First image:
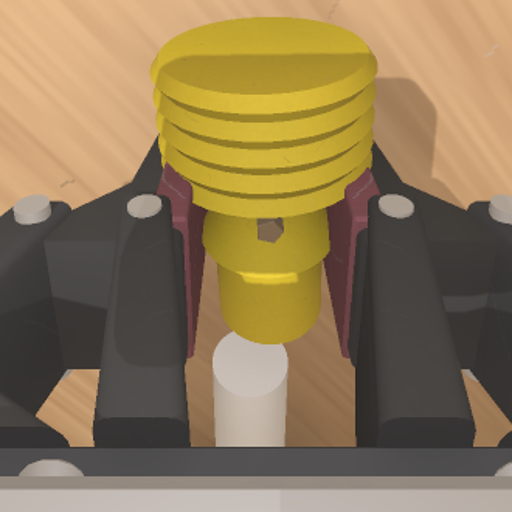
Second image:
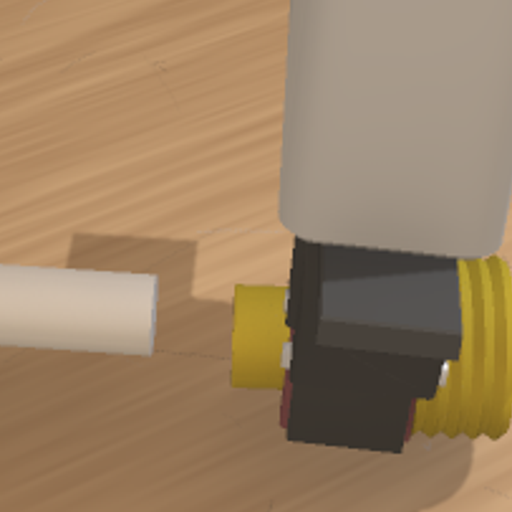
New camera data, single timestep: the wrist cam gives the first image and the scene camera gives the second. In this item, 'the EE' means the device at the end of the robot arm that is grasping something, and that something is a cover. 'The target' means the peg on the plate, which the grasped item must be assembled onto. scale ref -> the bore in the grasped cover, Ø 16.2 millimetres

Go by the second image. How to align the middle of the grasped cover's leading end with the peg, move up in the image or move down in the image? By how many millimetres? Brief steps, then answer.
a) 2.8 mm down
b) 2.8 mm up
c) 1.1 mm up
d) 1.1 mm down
Leading end at (232,335), peg at (153,315)
Gap along the axis ≈ 16.1 mm
Pushed straight on, it lands at (152,329)
Its miss has a component of 14.7 px down in the image
Scale that way ≈ 5.18 px/mm
Offset = 14.7 / 5.18 = 2.8 mm
Final answer: b

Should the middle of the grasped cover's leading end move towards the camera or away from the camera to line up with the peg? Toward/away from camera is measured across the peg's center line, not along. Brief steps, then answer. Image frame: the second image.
The second image: leading end at (232,335), peg at (153,315)
The first image: leading end at (270,301), peg at (250,360)
Let g be the gap along the axis, d the offset away from the second image's camera, and s the offset downward in the second image
s ≈ 2.8 mm
In the second image it looks 15.9 mm out along the axis: 1.0 g + 0.06 d = 15.9
In the first image it looks 3.9 mm across the axis (right is positive): -0.78 d + 0.63 s = 3.9
Solving: g = 16.1 mm, d = -2.7 mm
Final answer: Away

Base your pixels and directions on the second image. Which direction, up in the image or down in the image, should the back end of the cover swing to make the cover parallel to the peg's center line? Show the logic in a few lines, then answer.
Leading end at (232,335)
50 mm back along its center line: (486,346)
If it were straight, that would be at (486,353)
The difference has a component of 7.3 px up in the image
At about 5.25 px/mm, that's 7.3 / 5.25 = 1.4 mm
Its back end leans asin(1.4 / 50) = 2° that way, so its leading end points down in the image
Final answer: Down

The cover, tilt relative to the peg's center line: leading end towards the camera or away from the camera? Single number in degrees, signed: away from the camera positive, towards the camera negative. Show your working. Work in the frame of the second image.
If it were straight, the cover would be seen about 89° from end-on
It's seen about 90° from end-on
Its back end leans 90 - 89 = 1° away from the camera, so its leading end points towards the camera
Final answer: -1

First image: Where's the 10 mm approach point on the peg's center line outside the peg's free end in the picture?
(250,325)

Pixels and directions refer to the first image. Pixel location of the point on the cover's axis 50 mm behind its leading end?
(263,69)

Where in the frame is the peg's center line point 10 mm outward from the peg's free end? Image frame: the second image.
(203,318)

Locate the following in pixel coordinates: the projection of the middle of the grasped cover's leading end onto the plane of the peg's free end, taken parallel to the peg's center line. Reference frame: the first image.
(269,358)

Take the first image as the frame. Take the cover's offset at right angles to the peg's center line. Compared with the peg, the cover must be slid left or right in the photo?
Left

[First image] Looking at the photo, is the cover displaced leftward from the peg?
No
